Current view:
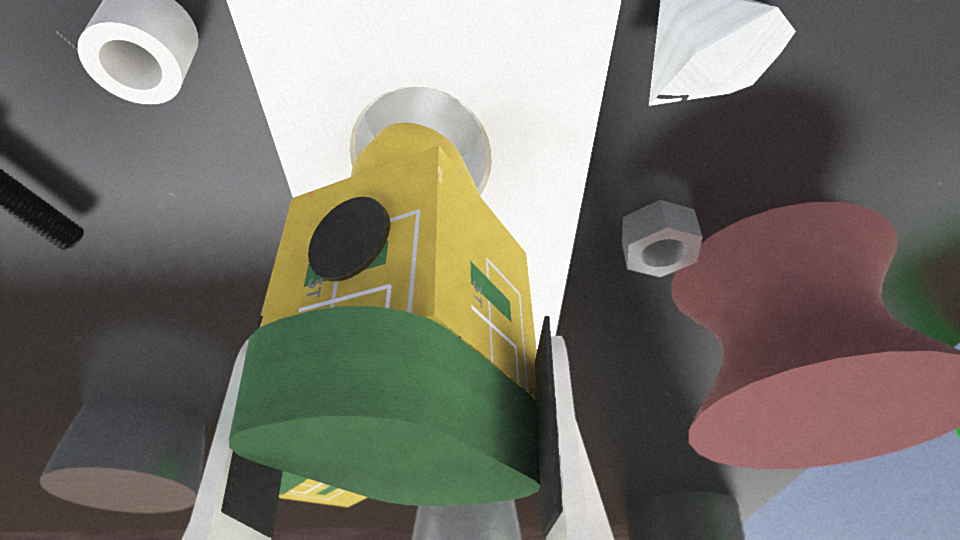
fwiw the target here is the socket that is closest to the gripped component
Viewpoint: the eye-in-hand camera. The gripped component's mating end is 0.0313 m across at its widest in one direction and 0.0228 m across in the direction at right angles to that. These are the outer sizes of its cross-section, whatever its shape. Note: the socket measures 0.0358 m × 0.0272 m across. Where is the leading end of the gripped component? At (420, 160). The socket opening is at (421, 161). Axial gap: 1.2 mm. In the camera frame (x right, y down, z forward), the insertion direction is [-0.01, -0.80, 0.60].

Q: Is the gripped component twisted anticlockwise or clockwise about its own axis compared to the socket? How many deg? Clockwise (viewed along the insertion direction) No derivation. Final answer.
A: anticlockwise, 27 degrees

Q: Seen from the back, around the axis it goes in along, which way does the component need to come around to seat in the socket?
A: Clockwise

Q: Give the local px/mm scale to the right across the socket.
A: 4.8

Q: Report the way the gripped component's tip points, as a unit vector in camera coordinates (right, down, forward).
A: [0.00, -0.86, 0.51]

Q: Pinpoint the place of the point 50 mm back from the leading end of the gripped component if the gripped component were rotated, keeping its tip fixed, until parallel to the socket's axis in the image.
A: (407, 381)

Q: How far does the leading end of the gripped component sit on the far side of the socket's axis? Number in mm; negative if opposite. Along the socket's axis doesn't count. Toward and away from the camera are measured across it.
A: -2

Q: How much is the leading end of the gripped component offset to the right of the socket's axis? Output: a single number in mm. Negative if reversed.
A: 0

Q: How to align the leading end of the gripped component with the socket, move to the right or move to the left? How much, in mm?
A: 0 mm

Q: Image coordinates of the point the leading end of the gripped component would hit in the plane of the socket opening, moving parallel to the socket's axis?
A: (420, 156)

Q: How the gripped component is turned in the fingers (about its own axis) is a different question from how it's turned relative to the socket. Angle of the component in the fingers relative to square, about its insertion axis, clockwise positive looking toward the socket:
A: -27°

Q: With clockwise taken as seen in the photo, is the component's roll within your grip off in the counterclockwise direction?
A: Yes

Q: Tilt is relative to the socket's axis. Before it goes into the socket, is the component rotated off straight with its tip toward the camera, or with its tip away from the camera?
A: It's rotated with its tip toward the camera.

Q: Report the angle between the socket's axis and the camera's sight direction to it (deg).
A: 44 degrees

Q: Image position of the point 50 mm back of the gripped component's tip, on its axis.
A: (407, 394)
